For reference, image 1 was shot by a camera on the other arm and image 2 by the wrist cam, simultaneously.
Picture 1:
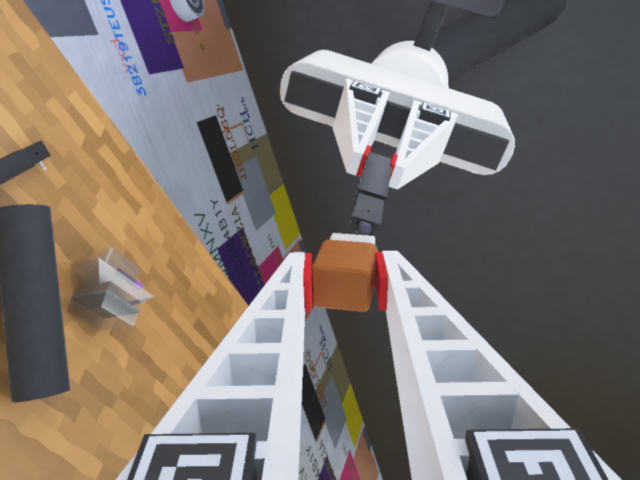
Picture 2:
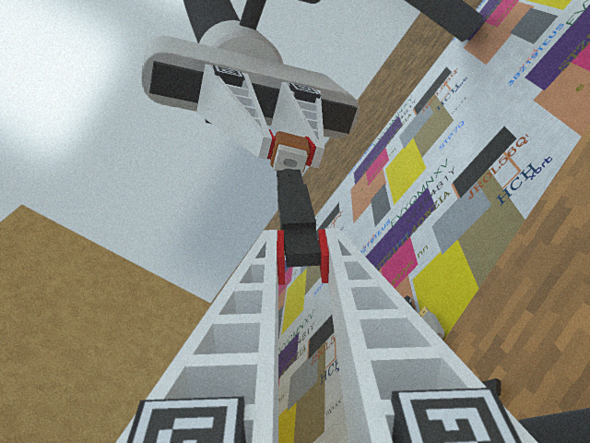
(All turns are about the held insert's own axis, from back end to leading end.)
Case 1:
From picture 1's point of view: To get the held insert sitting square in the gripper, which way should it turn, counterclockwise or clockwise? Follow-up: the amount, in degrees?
0°

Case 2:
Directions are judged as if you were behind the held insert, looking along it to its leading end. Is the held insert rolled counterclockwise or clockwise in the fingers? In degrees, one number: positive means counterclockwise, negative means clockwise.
0
